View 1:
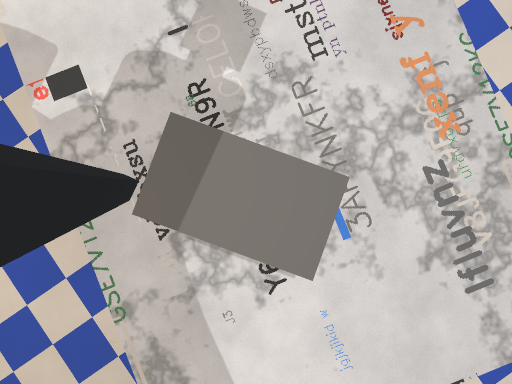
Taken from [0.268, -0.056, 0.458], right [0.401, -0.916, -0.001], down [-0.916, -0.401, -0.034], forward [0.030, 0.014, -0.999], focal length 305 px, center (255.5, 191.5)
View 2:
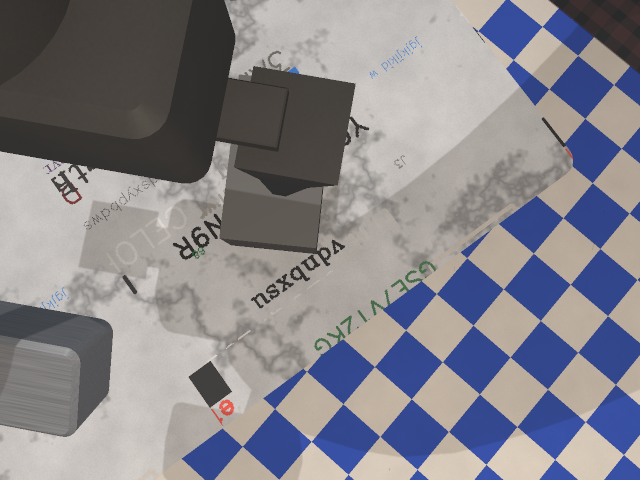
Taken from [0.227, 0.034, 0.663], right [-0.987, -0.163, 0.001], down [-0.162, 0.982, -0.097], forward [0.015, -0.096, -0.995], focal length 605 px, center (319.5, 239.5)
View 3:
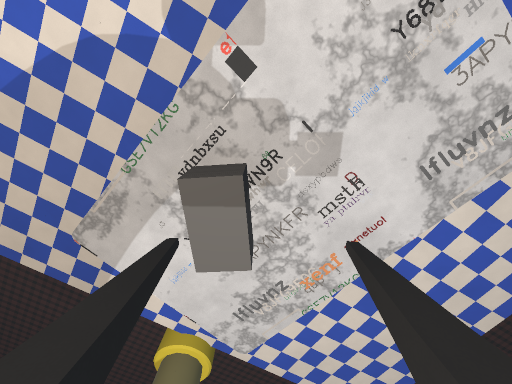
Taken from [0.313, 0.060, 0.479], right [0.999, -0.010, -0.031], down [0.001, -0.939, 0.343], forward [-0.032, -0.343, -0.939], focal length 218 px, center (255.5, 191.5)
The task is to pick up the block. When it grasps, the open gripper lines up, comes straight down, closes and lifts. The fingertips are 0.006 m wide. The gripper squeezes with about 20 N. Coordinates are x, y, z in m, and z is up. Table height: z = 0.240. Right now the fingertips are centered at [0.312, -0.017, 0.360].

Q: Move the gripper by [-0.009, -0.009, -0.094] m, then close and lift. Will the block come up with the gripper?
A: No

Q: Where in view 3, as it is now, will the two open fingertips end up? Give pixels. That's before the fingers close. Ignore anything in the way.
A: [203, 199] and [304, 201]

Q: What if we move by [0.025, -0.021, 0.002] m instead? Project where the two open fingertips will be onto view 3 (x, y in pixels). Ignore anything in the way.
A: [219, 270] and [382, 273]

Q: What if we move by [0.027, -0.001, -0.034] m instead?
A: [228, 219] and [365, 221]

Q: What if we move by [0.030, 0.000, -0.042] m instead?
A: [234, 212] and [365, 214]

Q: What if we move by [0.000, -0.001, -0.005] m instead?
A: [181, 237] and [343, 240]

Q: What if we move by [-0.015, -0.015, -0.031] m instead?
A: [176, 235] and [309, 237]

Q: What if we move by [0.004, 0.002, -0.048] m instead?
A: [203, 207] and [330, 209]

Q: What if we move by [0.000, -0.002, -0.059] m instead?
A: [202, 207] and [321, 208]
